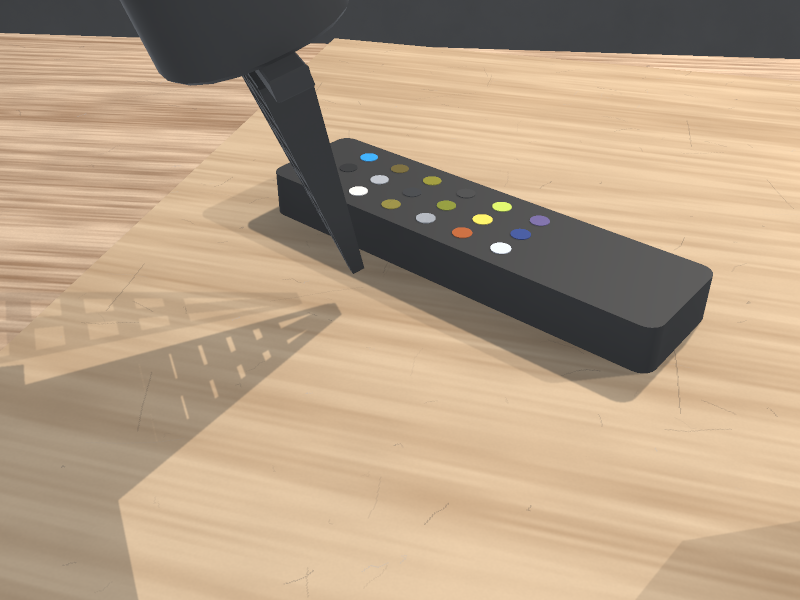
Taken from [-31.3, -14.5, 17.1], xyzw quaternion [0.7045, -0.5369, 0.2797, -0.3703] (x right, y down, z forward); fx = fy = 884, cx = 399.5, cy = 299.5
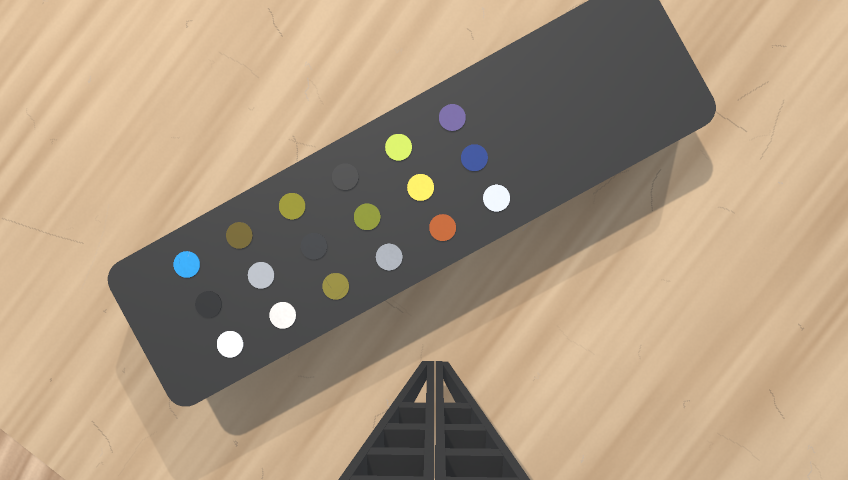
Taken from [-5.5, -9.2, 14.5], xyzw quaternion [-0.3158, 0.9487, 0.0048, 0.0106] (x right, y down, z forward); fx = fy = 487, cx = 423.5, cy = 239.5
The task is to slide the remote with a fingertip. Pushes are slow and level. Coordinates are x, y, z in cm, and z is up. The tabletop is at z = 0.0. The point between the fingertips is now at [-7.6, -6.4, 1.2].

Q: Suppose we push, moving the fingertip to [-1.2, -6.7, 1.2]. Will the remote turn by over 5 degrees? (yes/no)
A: yes

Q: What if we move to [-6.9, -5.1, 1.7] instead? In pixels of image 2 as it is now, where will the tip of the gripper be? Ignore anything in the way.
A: [384, 397]

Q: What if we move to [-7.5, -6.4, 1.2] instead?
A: [433, 366]
